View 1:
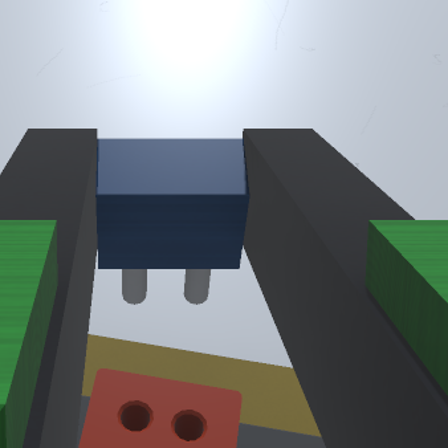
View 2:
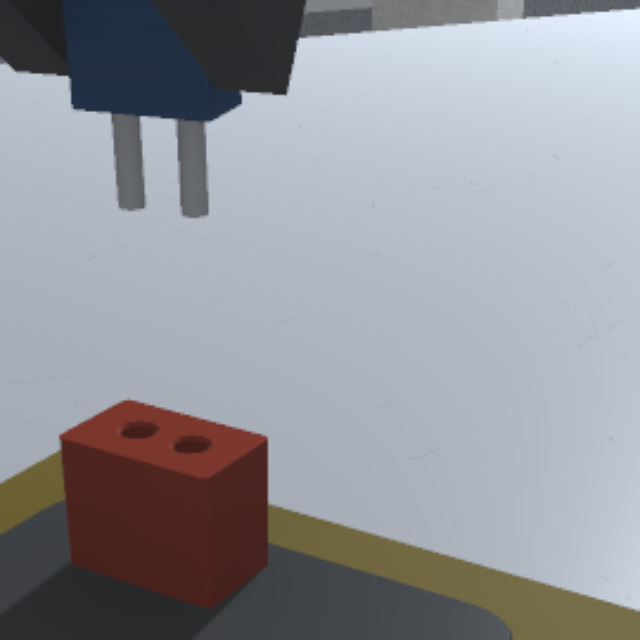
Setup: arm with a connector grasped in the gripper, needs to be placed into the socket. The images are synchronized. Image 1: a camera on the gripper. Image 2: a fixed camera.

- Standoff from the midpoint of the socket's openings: 39.9 mm
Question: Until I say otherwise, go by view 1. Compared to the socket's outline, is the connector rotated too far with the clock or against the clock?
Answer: against
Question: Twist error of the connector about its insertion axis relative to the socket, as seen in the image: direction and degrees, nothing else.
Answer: counterclockwise 11°
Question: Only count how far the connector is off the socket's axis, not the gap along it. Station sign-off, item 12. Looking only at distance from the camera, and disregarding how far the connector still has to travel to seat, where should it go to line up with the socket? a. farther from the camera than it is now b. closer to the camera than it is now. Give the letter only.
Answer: b
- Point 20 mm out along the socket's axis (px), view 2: [159, 332]
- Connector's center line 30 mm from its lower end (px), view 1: [170, 193]
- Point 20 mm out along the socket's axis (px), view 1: [166, 373]
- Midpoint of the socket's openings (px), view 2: [164, 437]
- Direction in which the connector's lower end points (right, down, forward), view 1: [0.00, 0.66, 0.75]
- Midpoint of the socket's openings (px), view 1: [162, 421]
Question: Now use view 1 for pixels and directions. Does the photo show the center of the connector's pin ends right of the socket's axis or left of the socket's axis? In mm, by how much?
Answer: Left, 1.4 mm
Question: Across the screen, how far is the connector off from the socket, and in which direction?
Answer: 1.4 mm to the left
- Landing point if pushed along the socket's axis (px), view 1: [157, 398]
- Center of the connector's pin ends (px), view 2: [163, 210]
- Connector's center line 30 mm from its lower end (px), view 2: [152, 22]
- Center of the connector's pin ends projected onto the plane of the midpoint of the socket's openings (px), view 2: [172, 424]
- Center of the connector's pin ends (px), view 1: [165, 294]
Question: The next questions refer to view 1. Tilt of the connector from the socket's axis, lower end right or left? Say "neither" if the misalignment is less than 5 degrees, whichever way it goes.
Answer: neither
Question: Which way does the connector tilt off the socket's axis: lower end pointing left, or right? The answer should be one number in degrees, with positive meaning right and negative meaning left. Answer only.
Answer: 1
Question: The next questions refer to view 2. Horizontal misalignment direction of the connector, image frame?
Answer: right
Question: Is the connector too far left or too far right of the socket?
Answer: right
